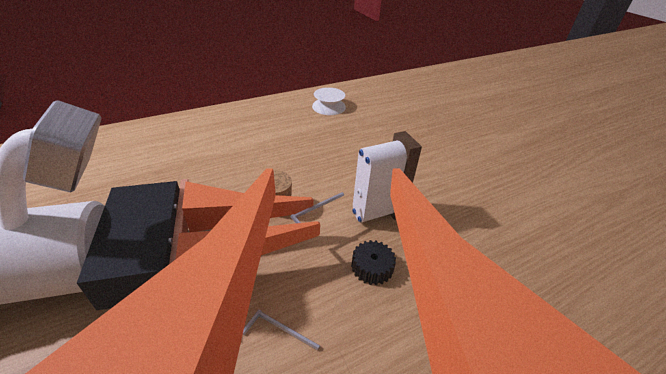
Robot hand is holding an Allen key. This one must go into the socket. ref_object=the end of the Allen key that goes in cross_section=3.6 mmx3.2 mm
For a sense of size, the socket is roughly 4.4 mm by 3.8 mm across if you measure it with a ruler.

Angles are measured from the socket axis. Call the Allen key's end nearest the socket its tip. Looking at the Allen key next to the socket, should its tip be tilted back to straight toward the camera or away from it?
Its tip should be tilted back toward the camera.

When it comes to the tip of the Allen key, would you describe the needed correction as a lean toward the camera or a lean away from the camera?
Toward

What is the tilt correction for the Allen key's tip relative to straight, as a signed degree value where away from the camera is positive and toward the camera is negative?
-9.0°

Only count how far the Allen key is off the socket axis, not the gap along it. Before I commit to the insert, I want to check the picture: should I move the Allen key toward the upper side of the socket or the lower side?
Move it toward the lower side in the picture.

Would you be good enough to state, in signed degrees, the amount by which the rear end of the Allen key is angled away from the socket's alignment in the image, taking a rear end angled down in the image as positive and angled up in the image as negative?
+9.2°
